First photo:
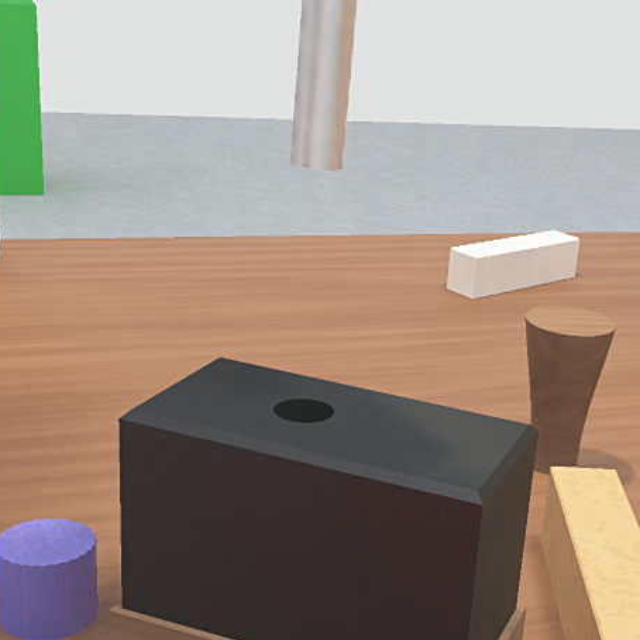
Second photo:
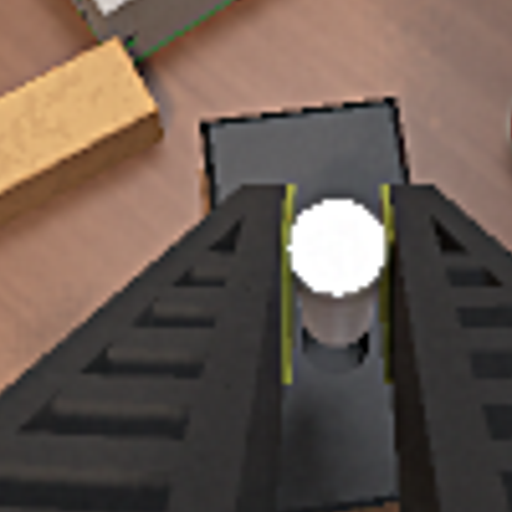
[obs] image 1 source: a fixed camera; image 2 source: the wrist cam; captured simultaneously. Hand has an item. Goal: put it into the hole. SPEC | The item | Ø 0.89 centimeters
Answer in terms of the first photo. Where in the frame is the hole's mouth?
[303, 410]
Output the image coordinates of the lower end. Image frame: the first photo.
[316, 165]
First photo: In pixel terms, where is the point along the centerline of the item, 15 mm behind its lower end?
[323, 74]
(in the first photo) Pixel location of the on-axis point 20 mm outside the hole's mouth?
[308, 305]
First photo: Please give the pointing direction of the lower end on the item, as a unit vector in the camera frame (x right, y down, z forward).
[-0.13, 0.94, 0.31]
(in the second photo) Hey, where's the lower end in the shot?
[337, 311]
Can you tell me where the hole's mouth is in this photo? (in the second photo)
[335, 341]
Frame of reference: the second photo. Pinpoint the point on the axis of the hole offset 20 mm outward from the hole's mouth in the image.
[343, 325]
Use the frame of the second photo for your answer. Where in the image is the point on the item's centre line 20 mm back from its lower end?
[337, 286]
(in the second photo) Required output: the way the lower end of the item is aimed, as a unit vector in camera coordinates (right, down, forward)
[-0.02, 0.41, 0.91]
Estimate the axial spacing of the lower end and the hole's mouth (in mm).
44 mm
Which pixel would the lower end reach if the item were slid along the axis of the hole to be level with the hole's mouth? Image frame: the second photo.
[320, 349]
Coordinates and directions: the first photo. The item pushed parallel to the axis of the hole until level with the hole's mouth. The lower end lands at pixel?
[305, 404]
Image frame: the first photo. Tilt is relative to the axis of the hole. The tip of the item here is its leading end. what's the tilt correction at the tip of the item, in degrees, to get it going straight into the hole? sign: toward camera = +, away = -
-3°
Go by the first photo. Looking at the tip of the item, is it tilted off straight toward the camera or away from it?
Toward
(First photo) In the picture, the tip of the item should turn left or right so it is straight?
right
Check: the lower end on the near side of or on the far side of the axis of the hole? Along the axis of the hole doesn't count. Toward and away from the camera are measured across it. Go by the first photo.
far side
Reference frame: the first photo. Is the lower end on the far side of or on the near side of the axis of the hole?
far side
